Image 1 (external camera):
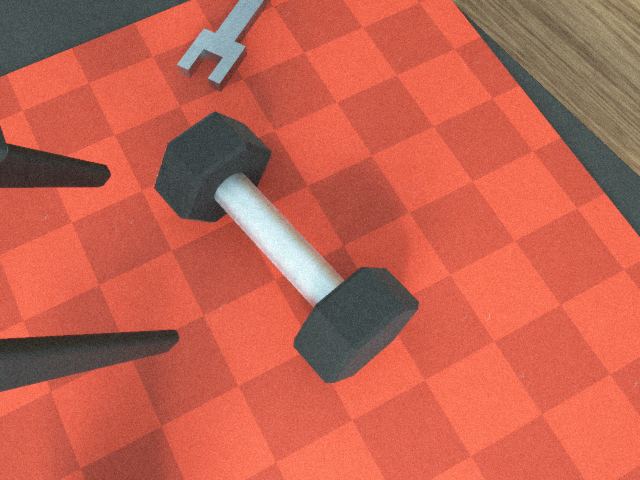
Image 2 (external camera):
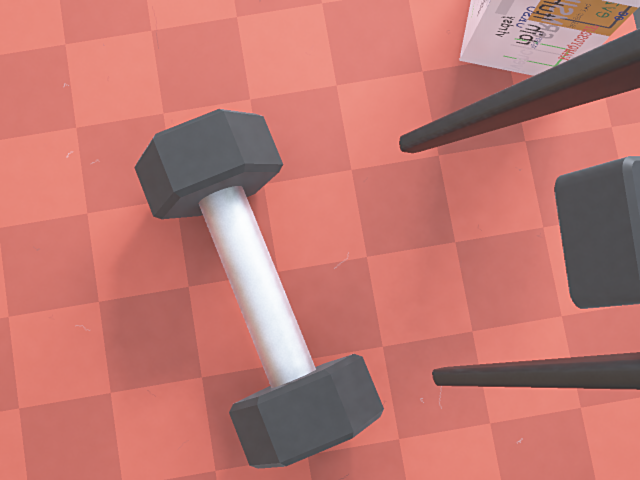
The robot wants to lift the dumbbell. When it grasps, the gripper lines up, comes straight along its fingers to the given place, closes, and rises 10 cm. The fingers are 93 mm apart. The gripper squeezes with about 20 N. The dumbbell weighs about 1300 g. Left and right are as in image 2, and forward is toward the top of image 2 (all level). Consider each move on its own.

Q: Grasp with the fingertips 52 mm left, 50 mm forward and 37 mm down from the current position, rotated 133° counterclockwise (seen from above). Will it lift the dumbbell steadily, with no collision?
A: No.

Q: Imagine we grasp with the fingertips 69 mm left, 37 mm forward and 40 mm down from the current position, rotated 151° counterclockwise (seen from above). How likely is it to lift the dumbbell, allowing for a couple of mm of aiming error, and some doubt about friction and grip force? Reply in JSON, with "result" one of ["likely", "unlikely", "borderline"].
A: {"result": "unlikely"}

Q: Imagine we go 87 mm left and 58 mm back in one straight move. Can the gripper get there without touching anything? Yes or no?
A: Yes
